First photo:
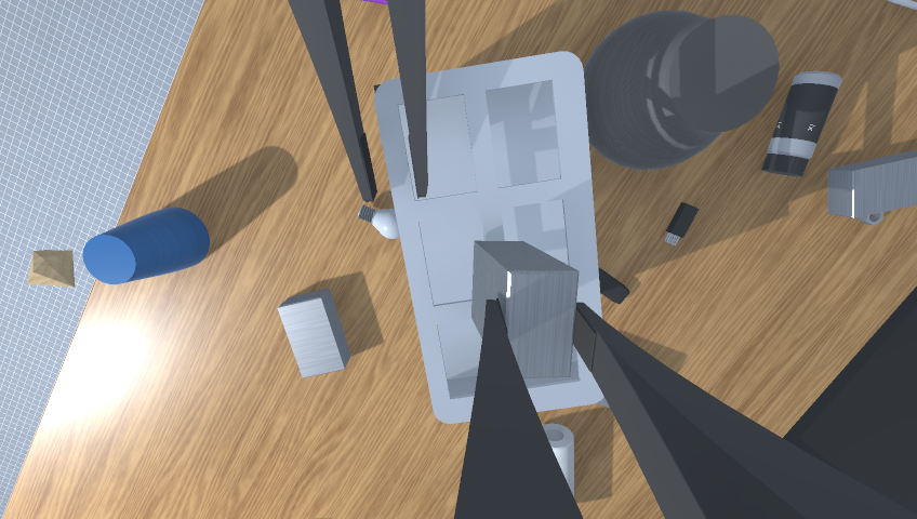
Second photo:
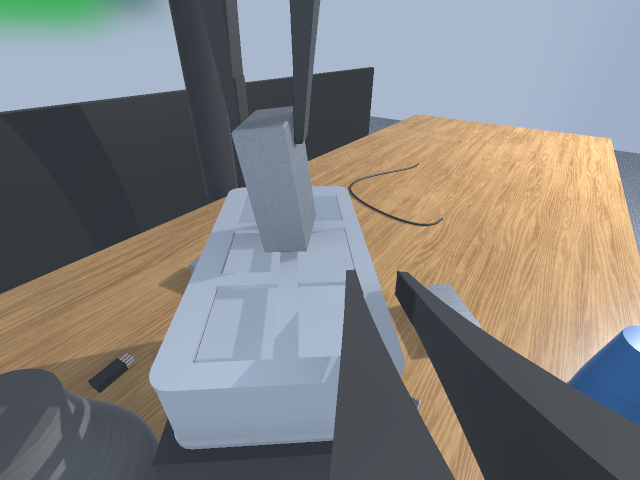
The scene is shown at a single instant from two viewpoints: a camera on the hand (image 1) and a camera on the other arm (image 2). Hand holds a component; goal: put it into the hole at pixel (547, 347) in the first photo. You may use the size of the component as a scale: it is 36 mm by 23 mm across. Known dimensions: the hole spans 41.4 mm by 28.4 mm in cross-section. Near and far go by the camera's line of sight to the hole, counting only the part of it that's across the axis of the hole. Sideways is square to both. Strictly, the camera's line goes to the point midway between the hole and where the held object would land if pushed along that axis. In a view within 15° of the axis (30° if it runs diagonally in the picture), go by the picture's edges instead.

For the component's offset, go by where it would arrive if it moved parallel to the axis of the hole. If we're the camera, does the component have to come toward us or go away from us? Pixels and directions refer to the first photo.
away from us
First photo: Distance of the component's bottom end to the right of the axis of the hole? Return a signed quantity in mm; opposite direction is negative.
-10.0
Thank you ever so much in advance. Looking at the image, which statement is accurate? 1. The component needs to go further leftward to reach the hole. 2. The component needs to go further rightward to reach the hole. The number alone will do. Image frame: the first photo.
2
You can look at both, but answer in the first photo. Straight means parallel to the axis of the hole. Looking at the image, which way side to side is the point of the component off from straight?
Left
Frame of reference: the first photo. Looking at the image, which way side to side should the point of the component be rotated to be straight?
Right
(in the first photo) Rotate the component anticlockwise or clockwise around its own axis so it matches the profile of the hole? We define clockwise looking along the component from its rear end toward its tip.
Anticlockwise
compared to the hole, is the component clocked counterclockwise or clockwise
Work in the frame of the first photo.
clockwise
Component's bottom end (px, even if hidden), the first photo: (496, 279)
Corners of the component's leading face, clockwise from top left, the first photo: (475, 242), (521, 242), (517, 314), (472, 314)
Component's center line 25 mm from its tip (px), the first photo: (510, 293)
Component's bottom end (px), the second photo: (292, 233)
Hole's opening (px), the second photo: (262, 207)
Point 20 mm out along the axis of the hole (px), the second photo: (260, 179)
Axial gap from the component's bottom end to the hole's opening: 2.5 mm
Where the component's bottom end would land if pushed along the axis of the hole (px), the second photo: (292, 237)
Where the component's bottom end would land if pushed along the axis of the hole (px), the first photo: (496, 277)
